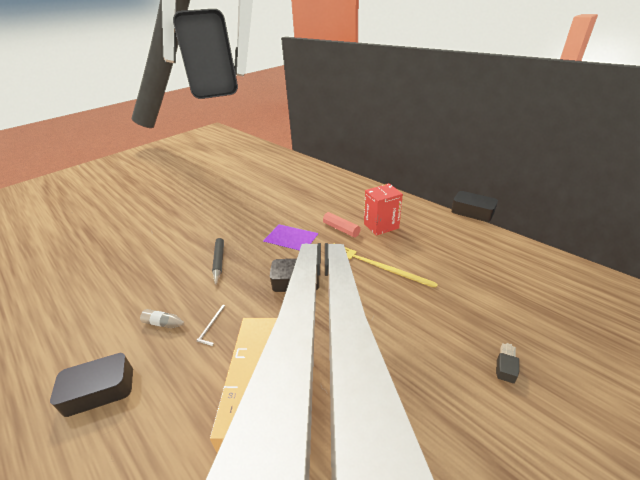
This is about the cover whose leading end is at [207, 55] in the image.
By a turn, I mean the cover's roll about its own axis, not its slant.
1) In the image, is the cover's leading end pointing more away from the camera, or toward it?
toward
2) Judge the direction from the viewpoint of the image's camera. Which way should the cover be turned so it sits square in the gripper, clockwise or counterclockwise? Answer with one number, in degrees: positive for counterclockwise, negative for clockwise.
-17
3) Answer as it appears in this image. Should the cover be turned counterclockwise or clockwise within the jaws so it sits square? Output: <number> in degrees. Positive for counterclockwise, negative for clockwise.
-17
